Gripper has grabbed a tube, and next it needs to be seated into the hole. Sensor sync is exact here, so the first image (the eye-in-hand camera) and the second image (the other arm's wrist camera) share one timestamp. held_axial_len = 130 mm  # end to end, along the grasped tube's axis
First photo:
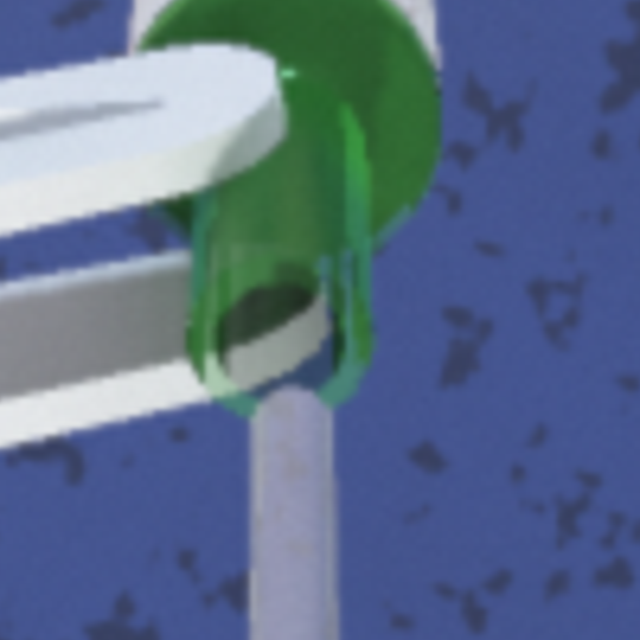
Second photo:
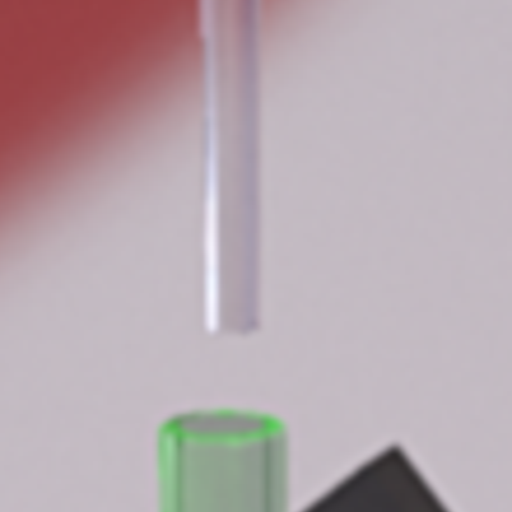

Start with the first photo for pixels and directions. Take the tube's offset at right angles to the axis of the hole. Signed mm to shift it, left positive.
0.9 mm
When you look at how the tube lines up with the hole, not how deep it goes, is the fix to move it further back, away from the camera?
No
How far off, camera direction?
1.0 mm too far from the camera.
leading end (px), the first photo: (293, 423)
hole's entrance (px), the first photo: (279, 343)
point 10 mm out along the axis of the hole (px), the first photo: (279, 414)
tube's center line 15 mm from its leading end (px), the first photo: (293, 541)
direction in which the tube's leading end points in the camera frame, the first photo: [-0.01, -0.60, 0.80]
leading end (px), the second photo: (233, 327)
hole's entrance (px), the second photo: (222, 424)
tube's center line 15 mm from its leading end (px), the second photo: (232, 167)
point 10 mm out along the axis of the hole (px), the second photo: (221, 322)
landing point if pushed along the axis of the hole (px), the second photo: (234, 422)
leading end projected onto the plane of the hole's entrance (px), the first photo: (293, 357)
